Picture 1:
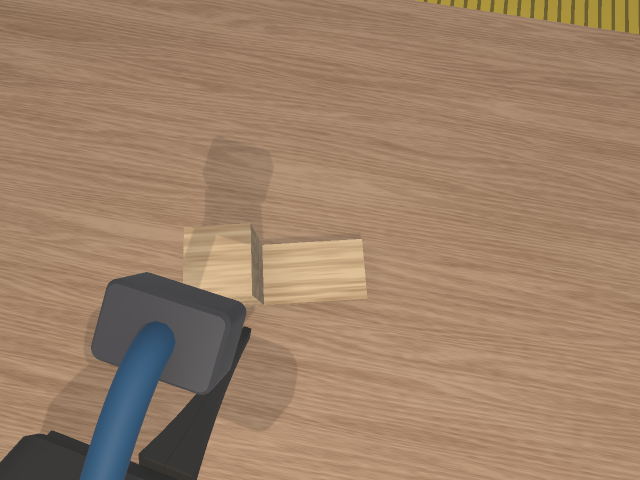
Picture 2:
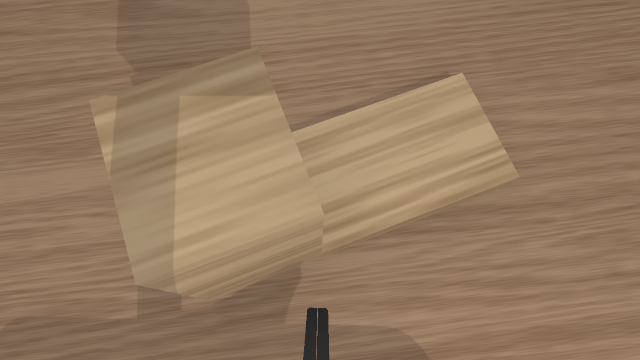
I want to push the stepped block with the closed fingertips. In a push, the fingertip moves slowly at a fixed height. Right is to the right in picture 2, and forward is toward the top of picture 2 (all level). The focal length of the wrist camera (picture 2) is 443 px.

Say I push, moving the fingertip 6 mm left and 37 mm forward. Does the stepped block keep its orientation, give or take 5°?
No

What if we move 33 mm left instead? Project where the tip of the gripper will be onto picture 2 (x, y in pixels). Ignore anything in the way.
[210, 316]

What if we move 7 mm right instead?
[338, 316]
